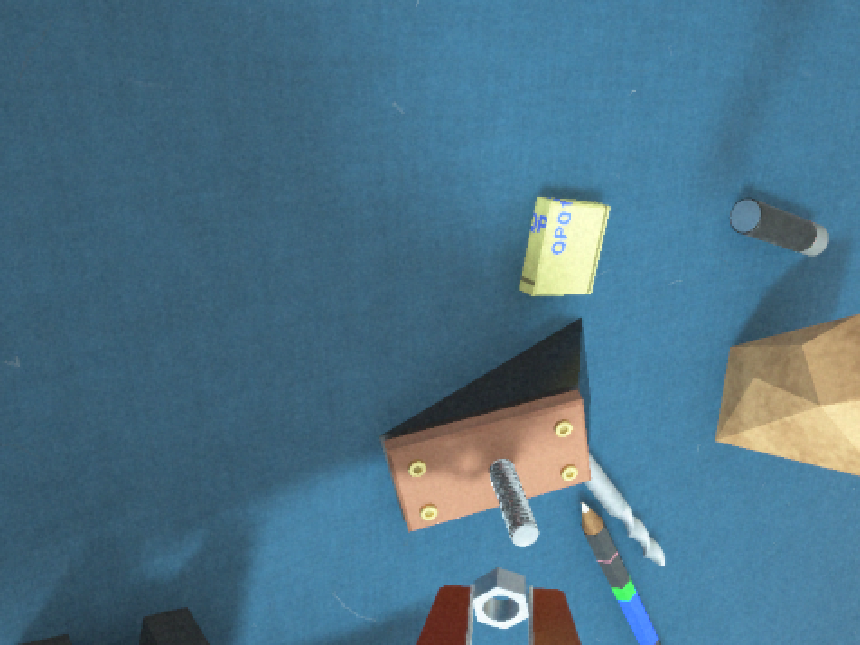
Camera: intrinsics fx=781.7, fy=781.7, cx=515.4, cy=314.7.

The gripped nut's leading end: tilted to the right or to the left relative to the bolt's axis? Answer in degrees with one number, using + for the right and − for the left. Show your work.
Leading end at (501, 587)
10 mm back along its center line: (500, 630)
If it were straight, that would be at (514, 629)
The difference has a component of 13.8 px to the left
At about 5.61 px/mm, that's 13.8 / 5.61 = 2.5 mm
Its rear end leans asin(2.5 / 10) = 14° that way, so its leading end points to the right
Answer: 14
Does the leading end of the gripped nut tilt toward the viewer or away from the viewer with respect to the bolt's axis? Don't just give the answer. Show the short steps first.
Leading end at (501, 587)
10 mm back along its center line: (500, 630)
If it were straight, that would be at (514, 629)
The difference has a component of 2.7 px toward the viewer
At about 3.65 px/mm, that's 2.7 / 3.65 = 0.7 mm
Its rear end leans asin(0.7 / 10) = 4° that way, so its leading end points away from the viewer
Answer: away
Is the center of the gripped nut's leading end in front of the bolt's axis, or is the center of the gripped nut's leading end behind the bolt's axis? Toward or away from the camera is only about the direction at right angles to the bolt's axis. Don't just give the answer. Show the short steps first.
Leading end at (501, 587), bolt at (525, 536)
Gap along the axis ≈ 9.0 mm
Pushed straight on, it lands at (491, 552)
Its miss has a component of 4.0 px away from the viewer
Scale that way ≈ 3.53 px/mm
Offset = 4.0 / 3.53 = 1.1 mm
Answer: behind
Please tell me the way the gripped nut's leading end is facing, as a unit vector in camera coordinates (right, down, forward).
[0.01, -0.47, 0.88]
